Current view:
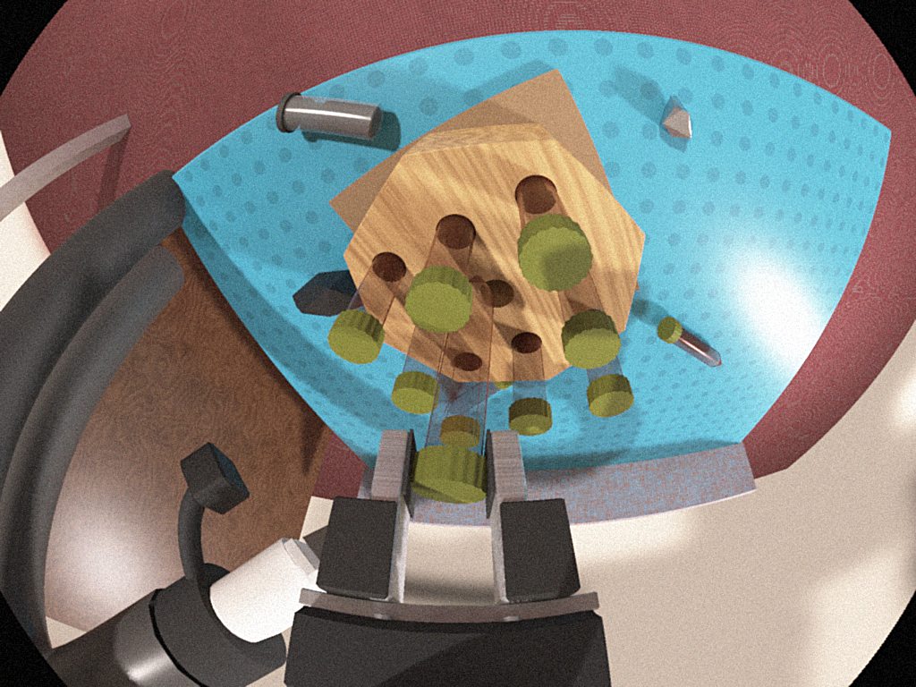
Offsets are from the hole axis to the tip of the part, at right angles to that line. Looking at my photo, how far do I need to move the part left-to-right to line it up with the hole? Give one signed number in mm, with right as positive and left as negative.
+12.6 mm

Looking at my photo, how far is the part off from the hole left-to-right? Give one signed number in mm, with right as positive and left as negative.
-12.6 mm

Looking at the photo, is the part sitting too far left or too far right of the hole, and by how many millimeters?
Too far left, 12.6 mm

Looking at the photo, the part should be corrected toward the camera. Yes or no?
No
